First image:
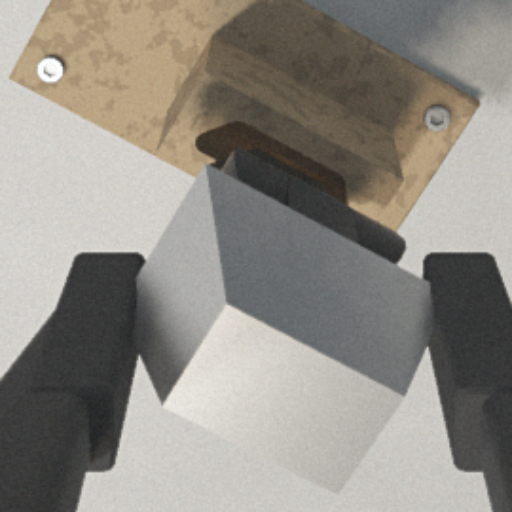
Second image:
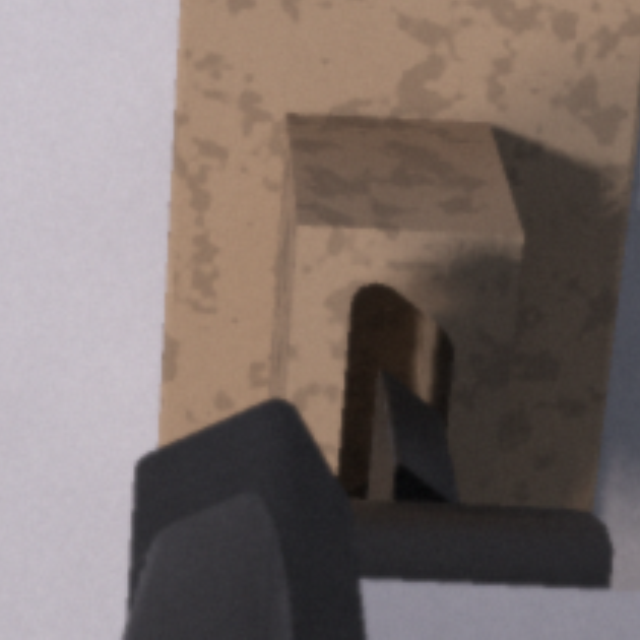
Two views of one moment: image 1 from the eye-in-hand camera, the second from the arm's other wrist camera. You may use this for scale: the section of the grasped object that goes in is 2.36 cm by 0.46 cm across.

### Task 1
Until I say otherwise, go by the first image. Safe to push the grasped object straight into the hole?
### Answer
Yes. It's lined up and straight, so guide it straight in.
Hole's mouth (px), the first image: (279, 168)
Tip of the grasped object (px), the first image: (284, 173)
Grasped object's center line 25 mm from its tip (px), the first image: (284, 251)
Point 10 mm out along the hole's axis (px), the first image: (279, 196)
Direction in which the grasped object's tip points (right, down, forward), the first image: [0.00, -0.24, 0.97]
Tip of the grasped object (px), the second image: (391, 469)
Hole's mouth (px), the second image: (391, 453)
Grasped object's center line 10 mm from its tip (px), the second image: (404, 551)
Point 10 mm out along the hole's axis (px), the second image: (404, 534)
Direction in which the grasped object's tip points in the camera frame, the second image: [0.01, -0.31, 0.95]
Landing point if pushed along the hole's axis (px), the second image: (390, 463)
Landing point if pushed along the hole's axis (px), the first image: (284, 171)
